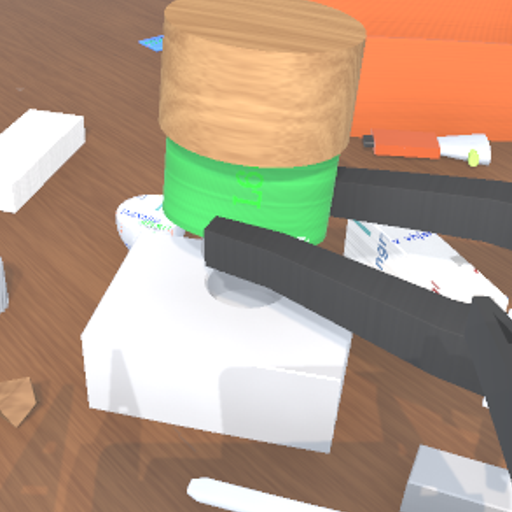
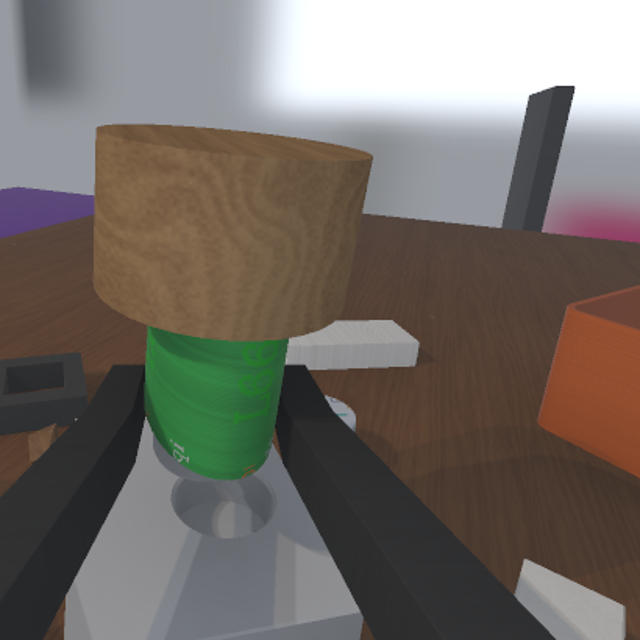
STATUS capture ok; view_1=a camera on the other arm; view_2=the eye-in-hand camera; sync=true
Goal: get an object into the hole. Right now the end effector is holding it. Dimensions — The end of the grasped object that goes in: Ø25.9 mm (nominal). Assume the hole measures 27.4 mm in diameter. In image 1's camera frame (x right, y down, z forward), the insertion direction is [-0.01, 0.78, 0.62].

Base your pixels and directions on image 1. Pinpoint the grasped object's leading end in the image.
(239, 255)
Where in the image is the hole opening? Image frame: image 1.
(246, 282)
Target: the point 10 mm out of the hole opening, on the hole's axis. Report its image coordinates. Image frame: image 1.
(247, 258)
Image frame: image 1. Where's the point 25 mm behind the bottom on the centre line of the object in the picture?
(247, 189)
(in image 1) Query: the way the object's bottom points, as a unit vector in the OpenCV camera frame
[-0.07, 0.80, 0.59]
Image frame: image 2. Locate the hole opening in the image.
(223, 496)
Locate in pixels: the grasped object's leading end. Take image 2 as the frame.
(201, 448)
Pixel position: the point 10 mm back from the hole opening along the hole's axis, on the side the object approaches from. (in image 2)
(225, 465)
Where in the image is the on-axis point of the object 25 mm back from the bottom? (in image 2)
(209, 366)
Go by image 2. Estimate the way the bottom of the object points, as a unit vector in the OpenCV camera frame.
[-0.09, 0.94, 0.33]
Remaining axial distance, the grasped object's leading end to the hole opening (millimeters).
15.3 mm
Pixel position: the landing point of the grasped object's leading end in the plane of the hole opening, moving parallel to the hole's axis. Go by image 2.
(199, 495)
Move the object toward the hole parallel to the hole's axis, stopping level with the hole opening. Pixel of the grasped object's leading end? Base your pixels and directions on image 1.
(238, 292)
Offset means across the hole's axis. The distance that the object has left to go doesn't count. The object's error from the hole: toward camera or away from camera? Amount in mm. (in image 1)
Toward camera, 6.2 mm.
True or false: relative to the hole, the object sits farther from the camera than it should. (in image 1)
False
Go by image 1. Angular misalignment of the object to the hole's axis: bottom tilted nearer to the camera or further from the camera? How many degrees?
2° nearer
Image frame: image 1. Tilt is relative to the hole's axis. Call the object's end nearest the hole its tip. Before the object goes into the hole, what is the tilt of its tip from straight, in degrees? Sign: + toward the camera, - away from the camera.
+2°
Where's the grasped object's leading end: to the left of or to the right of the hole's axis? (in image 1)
left
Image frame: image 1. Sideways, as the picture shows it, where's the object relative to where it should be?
Too far left
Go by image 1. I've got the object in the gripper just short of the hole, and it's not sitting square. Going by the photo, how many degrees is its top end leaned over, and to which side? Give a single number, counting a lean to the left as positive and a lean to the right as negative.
-4°
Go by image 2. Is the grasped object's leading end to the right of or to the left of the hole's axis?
left
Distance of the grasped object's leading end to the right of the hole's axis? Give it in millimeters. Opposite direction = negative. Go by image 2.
-6.8
